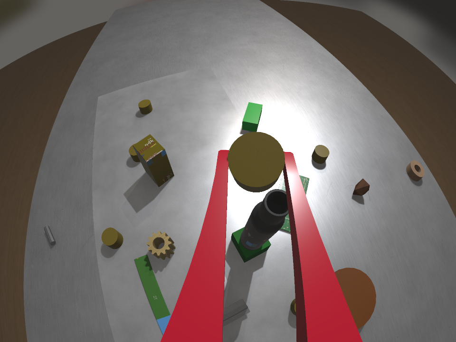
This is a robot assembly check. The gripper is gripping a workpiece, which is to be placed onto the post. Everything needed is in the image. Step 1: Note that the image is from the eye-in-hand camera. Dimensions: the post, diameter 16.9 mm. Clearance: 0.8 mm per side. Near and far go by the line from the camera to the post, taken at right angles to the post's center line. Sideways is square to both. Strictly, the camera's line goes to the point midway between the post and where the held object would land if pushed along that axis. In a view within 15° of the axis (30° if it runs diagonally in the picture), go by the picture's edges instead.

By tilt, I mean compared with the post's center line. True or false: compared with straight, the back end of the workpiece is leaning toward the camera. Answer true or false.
true

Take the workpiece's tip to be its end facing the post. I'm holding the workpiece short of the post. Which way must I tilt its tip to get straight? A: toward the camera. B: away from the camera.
A

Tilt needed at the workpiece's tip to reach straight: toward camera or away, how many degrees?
Toward, 18°

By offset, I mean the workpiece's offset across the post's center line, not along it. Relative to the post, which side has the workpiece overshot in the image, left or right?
Left
